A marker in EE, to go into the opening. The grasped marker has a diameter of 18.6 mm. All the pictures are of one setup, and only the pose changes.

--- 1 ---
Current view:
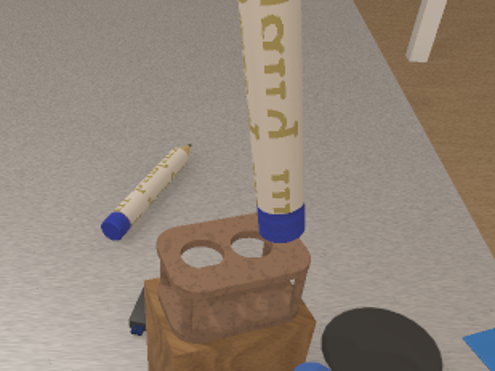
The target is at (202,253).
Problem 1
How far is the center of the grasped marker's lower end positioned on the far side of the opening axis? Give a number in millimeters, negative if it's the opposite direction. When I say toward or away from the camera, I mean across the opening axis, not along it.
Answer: -11
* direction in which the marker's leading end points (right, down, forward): [0.12, 0.70, 0.71]

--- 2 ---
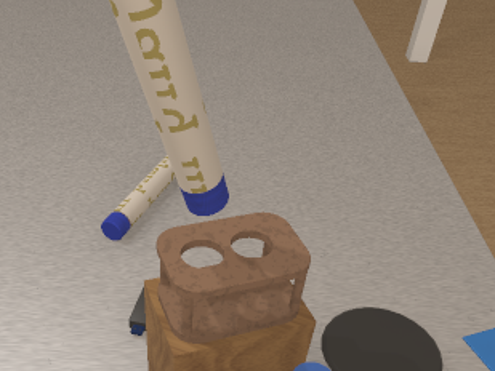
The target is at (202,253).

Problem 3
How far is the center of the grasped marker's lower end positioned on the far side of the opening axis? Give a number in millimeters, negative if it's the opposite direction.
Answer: 4
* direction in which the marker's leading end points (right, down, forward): [0.21, 0.51, 0.84]

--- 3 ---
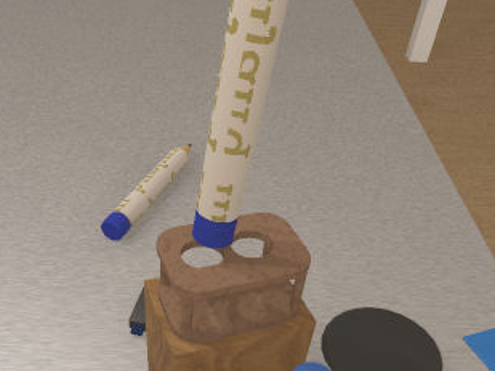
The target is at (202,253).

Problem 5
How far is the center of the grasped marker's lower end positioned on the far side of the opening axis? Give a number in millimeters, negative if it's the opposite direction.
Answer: 4
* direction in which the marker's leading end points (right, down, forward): [-0.17, 0.72, 0.67]

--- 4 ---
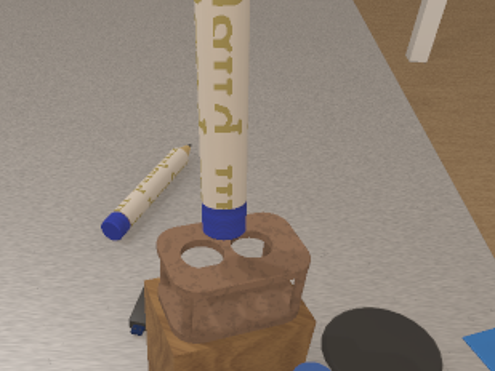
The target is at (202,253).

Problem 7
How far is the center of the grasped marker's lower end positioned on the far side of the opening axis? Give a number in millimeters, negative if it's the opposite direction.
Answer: -4
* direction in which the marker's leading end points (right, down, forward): [0.01, 0.79, 0.62]

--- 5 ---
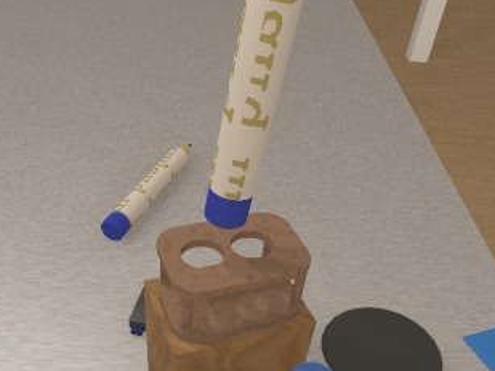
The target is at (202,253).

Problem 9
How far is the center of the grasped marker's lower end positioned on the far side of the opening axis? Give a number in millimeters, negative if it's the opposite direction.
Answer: 1
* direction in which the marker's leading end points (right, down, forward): [-0.18, 0.73, 0.66]

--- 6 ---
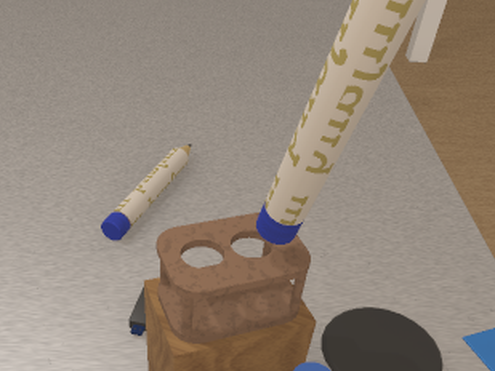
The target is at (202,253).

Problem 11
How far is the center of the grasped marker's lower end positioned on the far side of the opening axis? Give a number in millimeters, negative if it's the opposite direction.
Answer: 7
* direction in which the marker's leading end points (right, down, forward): [-0.22, 0.48, 0.85]

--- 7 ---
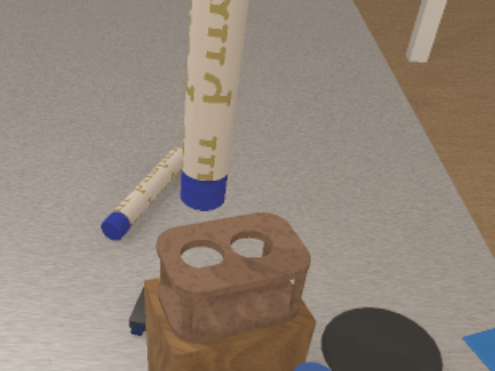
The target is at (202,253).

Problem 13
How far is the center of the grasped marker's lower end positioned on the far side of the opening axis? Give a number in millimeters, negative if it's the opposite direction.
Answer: 1
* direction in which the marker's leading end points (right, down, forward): [-0.10, 0.70, 0.70]

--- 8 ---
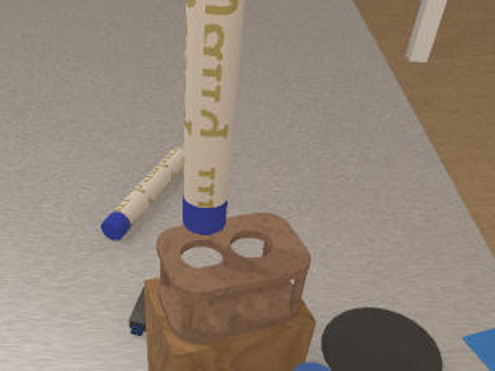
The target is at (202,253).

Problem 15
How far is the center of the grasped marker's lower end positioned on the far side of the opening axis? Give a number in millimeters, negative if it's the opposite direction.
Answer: 0
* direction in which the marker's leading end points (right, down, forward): [-0.06, 0.68, 0.73]
